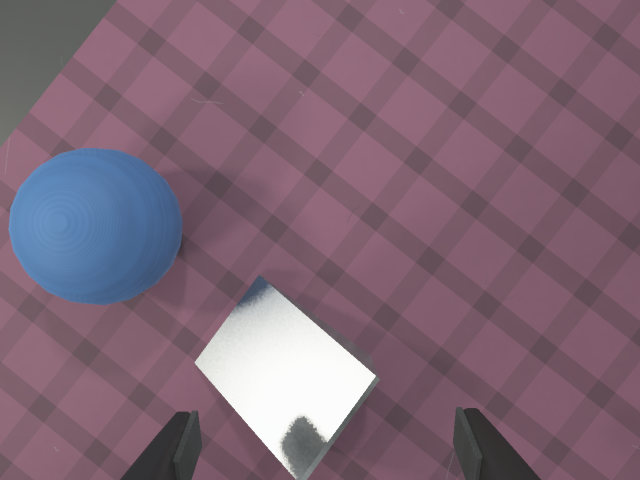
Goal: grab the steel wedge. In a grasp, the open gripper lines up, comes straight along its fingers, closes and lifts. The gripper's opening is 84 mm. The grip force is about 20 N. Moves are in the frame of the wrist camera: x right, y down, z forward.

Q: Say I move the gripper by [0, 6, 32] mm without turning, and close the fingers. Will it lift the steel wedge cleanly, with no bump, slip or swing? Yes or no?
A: No
